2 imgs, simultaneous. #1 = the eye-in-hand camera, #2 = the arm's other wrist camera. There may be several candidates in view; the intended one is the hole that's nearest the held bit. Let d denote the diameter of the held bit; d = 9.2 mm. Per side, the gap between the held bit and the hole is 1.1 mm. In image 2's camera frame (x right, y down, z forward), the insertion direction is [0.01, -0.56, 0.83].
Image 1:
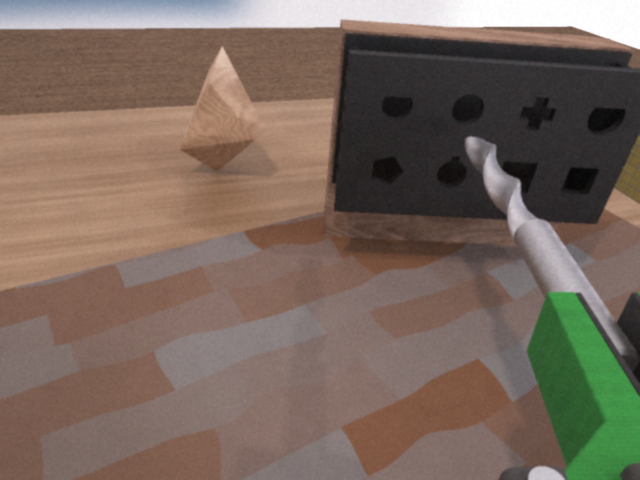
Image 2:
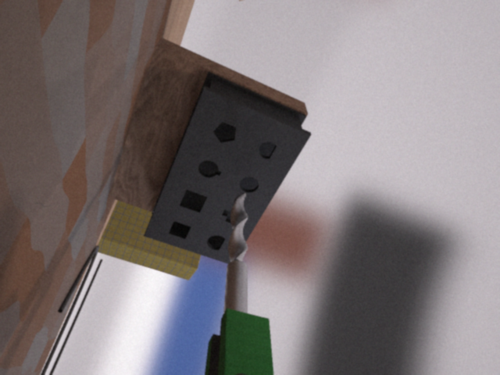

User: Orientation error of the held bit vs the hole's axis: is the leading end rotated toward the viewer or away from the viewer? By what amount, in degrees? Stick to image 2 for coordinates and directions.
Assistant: 1 degree away
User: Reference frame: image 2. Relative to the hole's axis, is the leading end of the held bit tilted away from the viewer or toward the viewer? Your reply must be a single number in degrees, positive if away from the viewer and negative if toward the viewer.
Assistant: 1
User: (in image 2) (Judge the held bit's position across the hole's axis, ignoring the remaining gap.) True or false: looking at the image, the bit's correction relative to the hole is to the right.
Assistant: True
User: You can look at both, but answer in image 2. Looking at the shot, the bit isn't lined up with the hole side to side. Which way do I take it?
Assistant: Right
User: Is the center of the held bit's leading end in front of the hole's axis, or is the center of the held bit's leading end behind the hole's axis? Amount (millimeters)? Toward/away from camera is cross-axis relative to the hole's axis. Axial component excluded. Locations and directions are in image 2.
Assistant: 2.0 mm in front
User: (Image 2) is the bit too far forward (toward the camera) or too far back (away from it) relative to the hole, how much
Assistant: too far forward, 2.0 mm
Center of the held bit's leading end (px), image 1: (477, 143)
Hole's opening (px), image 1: (467, 109)
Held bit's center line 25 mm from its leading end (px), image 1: (499, 179)
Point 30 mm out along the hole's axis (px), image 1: (493, 146)
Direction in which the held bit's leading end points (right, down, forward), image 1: [0.00, -0.58, 0.81]
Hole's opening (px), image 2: (249, 184)
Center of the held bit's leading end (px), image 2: (240, 198)
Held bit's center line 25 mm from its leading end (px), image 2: (238, 227)
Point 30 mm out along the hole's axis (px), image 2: (248, 216)
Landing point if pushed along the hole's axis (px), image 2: (240, 181)
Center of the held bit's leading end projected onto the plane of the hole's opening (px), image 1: (464, 124)
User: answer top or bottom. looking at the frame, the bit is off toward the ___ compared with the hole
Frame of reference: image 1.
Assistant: bottom
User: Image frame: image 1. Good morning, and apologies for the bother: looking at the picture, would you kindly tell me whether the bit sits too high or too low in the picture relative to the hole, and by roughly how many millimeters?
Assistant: Too low, by 5.4 mm
